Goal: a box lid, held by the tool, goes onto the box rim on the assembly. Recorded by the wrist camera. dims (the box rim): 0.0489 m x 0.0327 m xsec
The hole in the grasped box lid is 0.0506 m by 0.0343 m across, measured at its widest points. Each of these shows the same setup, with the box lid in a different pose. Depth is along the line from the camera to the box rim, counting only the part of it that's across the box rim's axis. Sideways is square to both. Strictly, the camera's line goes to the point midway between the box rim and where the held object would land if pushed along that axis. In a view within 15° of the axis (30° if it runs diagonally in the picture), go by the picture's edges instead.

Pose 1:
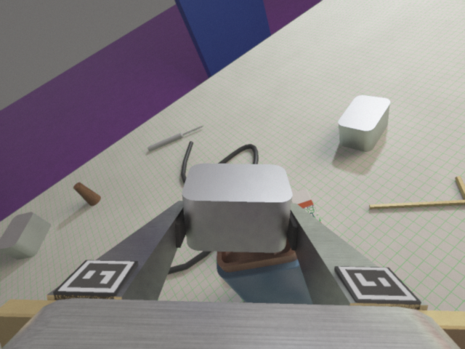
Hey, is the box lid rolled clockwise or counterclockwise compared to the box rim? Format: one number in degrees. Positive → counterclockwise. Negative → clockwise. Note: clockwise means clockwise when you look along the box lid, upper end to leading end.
0
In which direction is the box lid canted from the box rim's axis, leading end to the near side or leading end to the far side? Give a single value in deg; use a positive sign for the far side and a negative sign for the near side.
-10
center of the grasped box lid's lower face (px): (236, 228)

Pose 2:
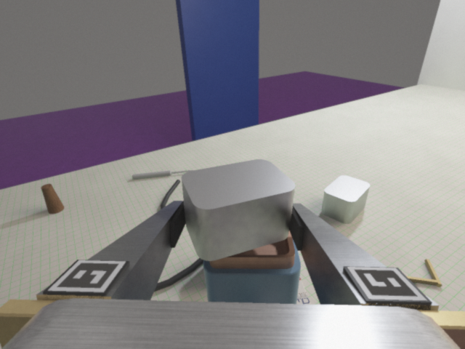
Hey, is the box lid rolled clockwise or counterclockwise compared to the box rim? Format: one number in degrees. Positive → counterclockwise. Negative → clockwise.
24
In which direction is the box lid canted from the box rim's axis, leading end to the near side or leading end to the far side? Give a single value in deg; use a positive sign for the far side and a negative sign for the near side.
0
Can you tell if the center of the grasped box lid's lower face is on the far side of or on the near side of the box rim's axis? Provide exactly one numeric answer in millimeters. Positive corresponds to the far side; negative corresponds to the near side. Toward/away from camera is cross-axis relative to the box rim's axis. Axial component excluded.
0.5
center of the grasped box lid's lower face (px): (236, 228)
